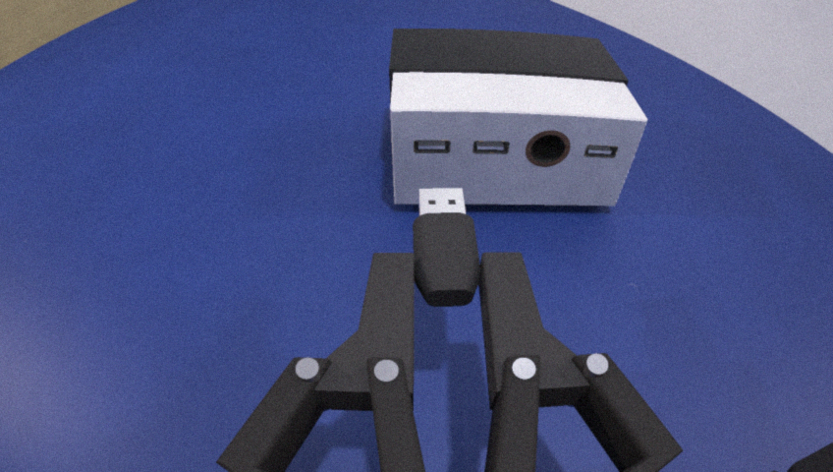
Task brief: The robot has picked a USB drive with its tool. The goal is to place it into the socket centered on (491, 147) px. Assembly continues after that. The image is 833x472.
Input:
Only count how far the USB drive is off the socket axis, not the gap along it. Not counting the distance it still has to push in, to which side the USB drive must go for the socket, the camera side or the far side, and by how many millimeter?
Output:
To the far side, 17.0 mm.
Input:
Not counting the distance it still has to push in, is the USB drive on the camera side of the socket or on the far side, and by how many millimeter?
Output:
On the camera side, 17.0 mm.
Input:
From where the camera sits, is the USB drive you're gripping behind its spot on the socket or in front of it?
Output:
In front
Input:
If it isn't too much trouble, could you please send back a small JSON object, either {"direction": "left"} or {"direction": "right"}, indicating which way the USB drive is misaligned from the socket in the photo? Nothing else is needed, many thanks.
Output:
{"direction": "left"}
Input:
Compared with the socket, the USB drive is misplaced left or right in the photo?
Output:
Left
